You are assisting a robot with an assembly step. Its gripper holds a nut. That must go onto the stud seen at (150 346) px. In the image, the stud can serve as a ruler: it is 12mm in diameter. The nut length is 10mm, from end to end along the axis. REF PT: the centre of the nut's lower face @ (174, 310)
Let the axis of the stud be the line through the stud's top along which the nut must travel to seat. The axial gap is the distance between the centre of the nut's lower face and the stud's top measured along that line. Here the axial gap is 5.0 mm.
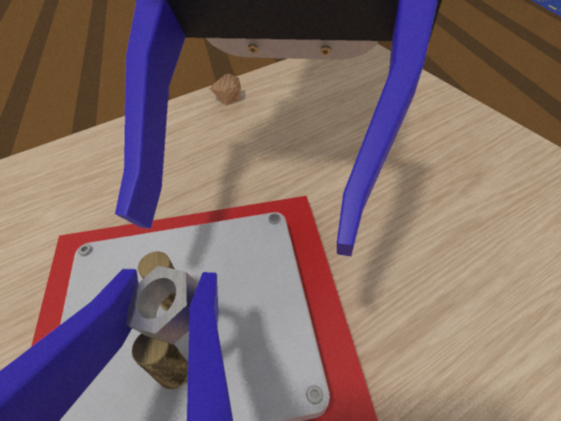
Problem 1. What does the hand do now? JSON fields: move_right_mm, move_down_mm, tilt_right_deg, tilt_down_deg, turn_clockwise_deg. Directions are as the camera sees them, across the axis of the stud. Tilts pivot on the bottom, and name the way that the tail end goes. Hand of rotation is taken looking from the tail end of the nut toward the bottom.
{"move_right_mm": -7.3, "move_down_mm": 9.4, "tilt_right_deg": 15, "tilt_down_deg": -2, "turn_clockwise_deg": 0}
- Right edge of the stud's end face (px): (168, 345)
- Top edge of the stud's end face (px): (154, 328)
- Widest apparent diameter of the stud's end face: 41 px
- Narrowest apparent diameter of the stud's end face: 32 px
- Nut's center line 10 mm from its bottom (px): (157, 297)
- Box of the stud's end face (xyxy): [131, 328, 168, 365]
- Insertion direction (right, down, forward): [0.03, 0.63, 0.78]
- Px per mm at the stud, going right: 3.2
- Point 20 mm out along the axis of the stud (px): (126, 320)
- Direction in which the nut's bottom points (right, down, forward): [0.30, 0.57, 0.77]
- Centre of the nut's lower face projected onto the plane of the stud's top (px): (178, 316)
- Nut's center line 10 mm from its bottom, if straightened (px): (165, 296)
